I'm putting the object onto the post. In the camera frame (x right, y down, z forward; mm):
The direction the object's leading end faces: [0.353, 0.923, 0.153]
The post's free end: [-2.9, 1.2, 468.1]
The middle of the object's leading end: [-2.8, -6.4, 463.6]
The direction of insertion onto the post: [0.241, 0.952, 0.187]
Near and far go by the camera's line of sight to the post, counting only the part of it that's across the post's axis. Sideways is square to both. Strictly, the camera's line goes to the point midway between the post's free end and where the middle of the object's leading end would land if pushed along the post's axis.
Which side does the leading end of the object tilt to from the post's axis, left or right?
Right
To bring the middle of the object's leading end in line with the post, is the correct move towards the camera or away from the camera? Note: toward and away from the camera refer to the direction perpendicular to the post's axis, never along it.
Away
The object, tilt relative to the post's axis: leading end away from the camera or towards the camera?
Towards
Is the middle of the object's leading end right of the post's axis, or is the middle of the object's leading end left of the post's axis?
Right
